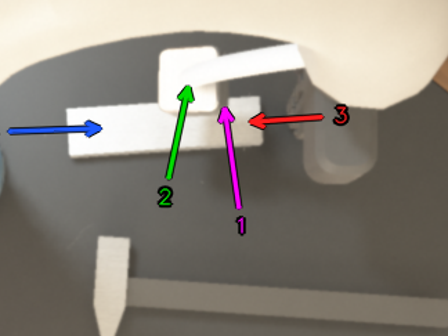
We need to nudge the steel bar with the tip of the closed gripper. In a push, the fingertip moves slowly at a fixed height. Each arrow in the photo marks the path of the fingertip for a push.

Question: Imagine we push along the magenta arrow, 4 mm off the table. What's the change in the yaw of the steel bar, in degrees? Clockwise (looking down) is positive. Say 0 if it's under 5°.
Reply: -26
